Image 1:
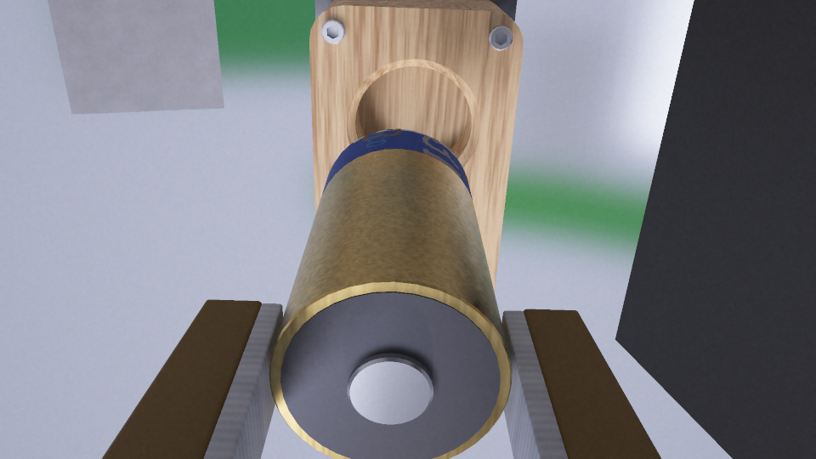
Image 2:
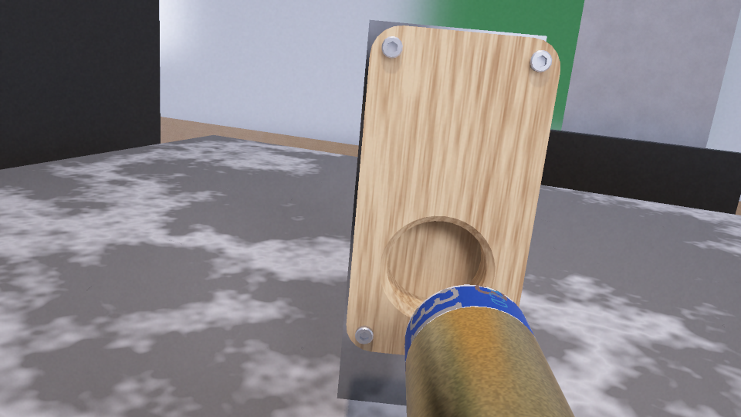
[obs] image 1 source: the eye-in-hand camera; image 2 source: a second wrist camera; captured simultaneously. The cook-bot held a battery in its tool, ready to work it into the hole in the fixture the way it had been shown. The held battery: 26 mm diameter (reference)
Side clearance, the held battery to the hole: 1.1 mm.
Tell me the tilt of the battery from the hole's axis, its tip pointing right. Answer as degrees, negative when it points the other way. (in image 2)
0
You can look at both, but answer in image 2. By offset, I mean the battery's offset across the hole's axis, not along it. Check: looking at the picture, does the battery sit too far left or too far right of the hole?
Too far right
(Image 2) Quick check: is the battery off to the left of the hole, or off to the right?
It's off to the right.
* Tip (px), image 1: (397,198)
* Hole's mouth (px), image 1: (413,127)
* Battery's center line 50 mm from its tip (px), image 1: (390,385)
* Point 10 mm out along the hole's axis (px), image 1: (414,140)
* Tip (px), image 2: (466,341)
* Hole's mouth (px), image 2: (437,271)
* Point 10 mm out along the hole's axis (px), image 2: (439,285)
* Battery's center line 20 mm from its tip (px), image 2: (481,398)
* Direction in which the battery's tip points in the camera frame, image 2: [0.05, -0.26, 0.96]
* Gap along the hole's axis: 40.7 mm
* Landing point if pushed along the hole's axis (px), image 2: (449,270)
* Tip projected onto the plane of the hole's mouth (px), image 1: (399,129)
